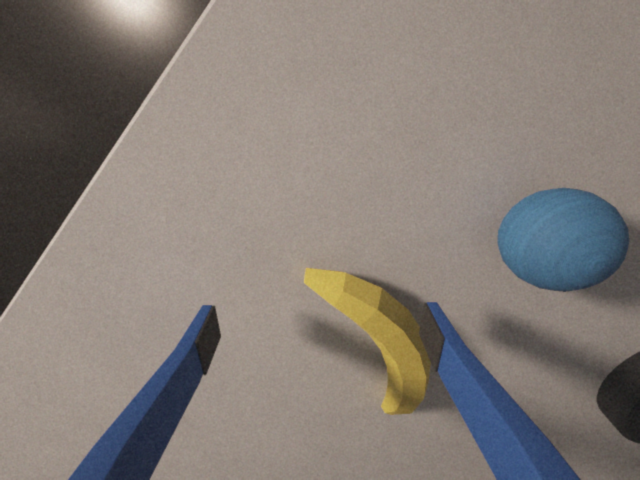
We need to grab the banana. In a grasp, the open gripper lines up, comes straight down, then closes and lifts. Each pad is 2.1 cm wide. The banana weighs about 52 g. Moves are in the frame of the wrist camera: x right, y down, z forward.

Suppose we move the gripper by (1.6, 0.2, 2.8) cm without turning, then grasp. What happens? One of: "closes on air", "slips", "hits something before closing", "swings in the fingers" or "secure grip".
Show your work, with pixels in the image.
Open fingertips: (260, 312) and (433, 310)
Their height above the table: 0.2 cm
Way in: clear.
The fingers overlap it by 2.2 cm from their tips.
Width at the pads: 6.5 cm
Once gripped, the pads press on it head-on.
Weight: about 52 g
Center of mass: (389, 345), 2.1 cm horizontally from the middle of where it's gripped
The pads can hold that.
Answer: secure grip

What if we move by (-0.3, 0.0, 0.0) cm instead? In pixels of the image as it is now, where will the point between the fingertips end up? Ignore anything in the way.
(313, 319)
